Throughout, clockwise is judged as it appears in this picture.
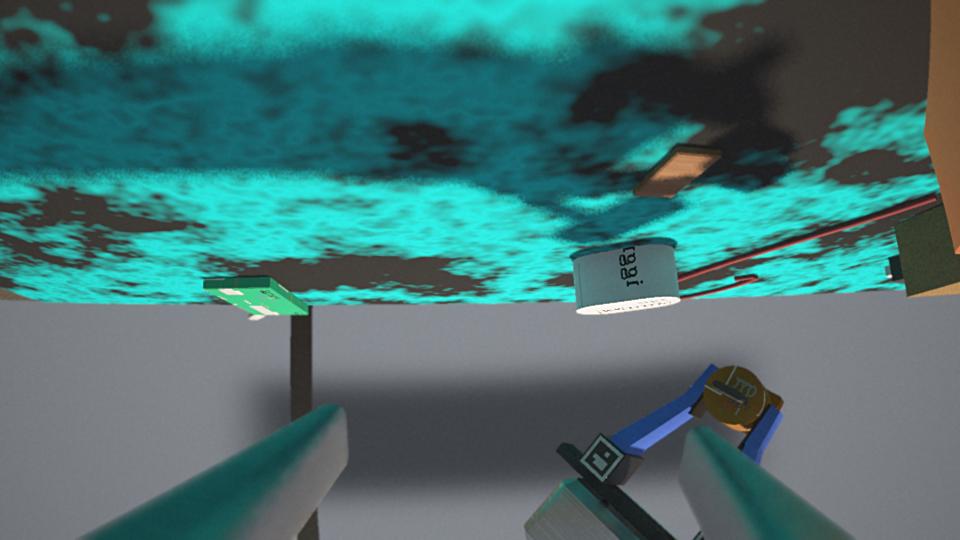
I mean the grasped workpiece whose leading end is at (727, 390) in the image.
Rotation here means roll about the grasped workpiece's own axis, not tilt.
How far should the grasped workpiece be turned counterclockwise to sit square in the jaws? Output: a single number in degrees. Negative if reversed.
-7
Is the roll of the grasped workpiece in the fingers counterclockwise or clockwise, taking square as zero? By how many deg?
counterclockwise, 7°
